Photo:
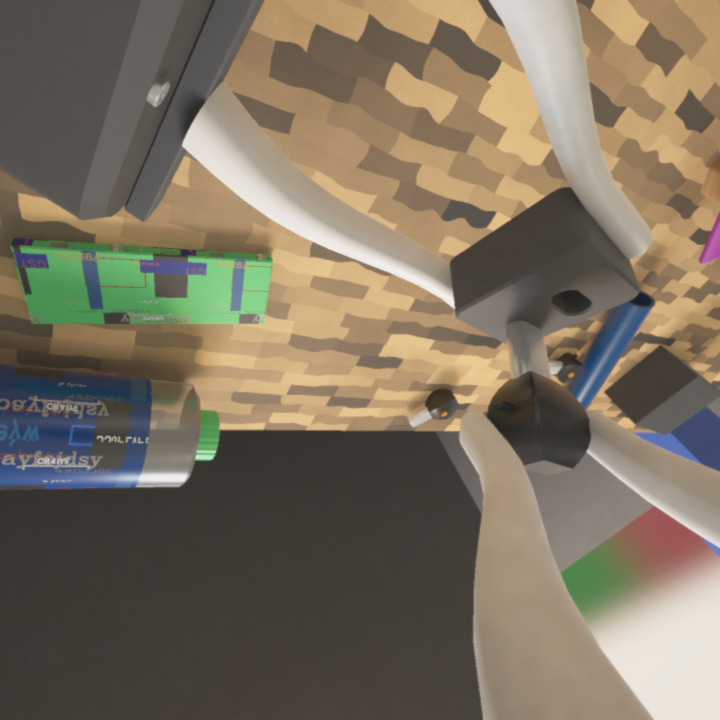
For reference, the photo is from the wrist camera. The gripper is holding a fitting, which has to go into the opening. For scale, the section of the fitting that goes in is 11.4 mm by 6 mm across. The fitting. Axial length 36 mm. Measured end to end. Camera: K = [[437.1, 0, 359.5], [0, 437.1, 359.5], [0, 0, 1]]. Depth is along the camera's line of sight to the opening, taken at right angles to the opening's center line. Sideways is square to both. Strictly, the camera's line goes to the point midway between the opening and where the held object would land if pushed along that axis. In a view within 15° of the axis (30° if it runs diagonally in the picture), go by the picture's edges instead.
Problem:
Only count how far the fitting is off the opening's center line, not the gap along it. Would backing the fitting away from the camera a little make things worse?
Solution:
Yes
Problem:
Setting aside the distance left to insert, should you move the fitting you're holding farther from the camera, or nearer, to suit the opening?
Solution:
Nearer
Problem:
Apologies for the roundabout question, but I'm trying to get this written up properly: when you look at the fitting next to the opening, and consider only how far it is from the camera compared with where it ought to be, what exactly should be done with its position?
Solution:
Move it closer to the camera
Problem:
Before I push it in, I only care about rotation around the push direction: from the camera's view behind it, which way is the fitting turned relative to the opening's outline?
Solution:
Counterclockwise
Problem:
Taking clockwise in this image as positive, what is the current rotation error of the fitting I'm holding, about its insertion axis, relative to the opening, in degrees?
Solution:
-6°
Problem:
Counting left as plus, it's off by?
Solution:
12.0 mm
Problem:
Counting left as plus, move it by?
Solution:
-12.0 mm
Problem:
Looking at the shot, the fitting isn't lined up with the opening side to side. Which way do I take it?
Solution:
Right
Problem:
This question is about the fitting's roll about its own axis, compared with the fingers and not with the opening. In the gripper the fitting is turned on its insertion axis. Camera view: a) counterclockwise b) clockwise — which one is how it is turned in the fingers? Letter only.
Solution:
b
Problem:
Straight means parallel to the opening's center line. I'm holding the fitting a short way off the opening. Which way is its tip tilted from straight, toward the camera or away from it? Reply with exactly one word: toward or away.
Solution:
away
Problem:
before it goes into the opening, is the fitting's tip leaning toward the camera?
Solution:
no
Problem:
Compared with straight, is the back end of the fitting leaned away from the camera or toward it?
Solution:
Toward the camera
